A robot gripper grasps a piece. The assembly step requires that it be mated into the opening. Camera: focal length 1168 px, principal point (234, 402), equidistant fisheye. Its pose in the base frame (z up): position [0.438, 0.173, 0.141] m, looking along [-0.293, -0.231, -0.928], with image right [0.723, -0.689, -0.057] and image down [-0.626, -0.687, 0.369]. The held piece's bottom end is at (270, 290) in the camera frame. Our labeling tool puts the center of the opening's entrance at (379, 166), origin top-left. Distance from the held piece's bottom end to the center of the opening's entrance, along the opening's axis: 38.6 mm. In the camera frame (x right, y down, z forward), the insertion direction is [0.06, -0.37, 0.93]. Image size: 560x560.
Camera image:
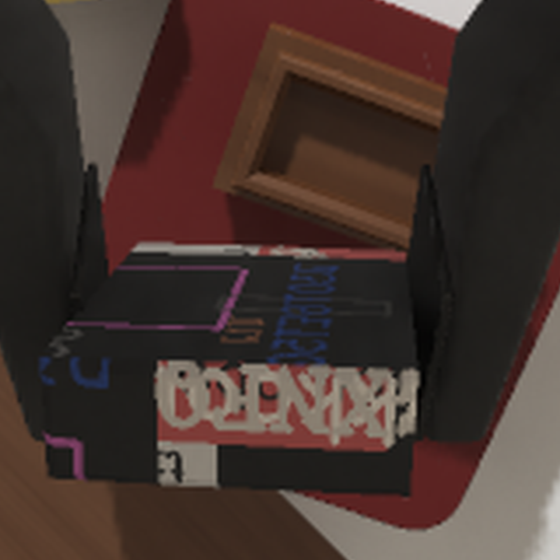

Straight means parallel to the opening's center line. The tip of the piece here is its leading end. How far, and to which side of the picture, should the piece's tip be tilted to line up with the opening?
3° to the left

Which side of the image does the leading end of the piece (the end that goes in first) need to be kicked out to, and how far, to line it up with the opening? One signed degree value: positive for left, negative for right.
3°

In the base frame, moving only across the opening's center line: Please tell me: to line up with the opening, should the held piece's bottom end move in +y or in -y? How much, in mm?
-y, 5.0 mm

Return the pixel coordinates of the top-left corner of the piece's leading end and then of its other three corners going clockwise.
(148, 250), (395, 257), (392, 332), (150, 323)

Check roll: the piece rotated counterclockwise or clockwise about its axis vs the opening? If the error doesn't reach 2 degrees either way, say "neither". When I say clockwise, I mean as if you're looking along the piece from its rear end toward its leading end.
Counterclockwise

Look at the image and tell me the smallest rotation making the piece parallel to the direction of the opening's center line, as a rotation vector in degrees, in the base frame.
[3, 2, 0]

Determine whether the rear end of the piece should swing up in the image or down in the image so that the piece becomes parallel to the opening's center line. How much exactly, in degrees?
Down, 1 degree

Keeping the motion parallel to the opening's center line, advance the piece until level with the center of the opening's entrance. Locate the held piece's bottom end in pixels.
(279, 198)

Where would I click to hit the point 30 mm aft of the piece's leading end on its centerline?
(228, 419)

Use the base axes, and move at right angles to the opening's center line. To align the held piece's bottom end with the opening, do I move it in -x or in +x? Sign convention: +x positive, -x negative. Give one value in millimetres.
11.0

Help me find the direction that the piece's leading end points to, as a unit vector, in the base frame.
[0.03, -0.06, -1.00]

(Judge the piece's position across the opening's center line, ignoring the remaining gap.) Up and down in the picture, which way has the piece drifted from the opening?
Down

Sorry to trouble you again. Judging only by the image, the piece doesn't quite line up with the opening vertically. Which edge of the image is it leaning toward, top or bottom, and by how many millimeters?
Bottom, 4.0 mm

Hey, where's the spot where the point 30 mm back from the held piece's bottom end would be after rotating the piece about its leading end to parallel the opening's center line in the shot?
(256, 430)

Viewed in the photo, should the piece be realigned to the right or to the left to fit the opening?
Right

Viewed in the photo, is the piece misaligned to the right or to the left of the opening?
Left

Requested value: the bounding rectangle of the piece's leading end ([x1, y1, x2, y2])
[148, 250, 395, 332]

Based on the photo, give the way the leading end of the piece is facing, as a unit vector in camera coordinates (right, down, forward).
[0.11, -0.35, 0.93]
